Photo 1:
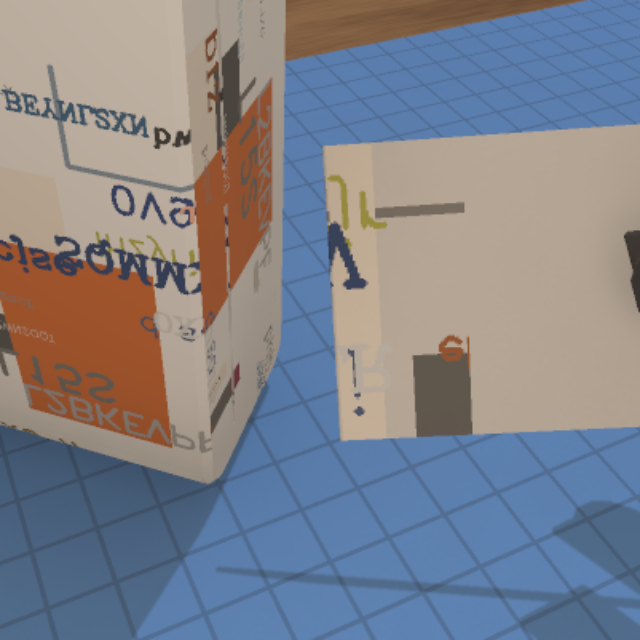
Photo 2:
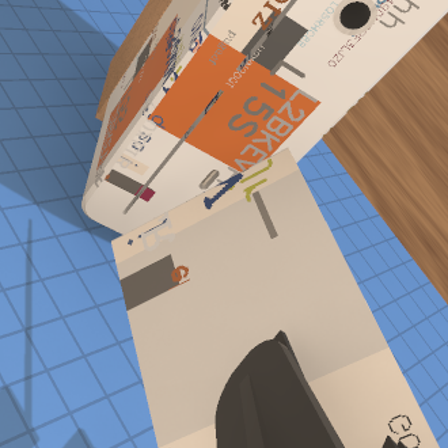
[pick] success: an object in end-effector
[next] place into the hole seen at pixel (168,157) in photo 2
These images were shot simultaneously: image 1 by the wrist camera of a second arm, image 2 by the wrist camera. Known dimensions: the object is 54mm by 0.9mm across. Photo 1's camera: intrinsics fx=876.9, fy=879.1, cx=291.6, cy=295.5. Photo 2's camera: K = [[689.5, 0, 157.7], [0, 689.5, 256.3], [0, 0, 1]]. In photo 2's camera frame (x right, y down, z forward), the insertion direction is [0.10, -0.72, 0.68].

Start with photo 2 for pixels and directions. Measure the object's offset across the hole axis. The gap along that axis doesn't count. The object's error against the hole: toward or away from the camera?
Toward

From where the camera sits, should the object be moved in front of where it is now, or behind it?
behind

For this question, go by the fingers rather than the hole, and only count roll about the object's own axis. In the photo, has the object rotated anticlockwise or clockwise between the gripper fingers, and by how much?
It has rotated 29° clockwise between the fingers.

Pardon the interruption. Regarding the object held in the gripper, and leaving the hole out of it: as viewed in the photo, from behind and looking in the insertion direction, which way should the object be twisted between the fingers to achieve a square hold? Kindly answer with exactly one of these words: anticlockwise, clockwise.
anticlockwise

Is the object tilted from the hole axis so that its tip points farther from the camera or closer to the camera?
Closer

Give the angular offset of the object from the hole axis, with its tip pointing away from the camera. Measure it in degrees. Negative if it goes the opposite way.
-2

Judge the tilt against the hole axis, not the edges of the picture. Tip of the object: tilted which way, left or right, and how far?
18° to the left

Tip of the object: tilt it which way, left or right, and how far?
18° to the right

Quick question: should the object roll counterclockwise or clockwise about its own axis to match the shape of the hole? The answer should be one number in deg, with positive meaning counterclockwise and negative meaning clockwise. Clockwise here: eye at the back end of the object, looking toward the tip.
+31

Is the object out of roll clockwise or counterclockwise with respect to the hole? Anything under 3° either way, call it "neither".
Clockwise

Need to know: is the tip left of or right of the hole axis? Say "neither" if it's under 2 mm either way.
Right

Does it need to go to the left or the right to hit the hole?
left

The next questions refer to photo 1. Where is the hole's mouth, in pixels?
(230, 325)

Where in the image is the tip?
(331, 297)

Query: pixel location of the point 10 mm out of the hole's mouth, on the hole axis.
(281, 338)

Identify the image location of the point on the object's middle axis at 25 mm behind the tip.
(470, 289)

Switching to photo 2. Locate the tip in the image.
(196, 196)

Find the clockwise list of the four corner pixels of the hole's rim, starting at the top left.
(217, 92), (221, 94), (126, 212), (123, 211)

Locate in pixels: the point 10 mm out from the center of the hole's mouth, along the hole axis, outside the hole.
(164, 180)

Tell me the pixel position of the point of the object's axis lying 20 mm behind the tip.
(216, 252)

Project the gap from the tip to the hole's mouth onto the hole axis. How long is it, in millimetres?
16.9 mm

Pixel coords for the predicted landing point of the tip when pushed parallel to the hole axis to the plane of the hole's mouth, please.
(200, 156)

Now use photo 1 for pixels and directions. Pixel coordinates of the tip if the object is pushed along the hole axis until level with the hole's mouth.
(243, 277)

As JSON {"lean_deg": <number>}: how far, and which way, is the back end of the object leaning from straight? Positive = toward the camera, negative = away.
{"lean_deg": -8}

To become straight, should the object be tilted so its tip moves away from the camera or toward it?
It should be tilted so its tip moves away from the camera.
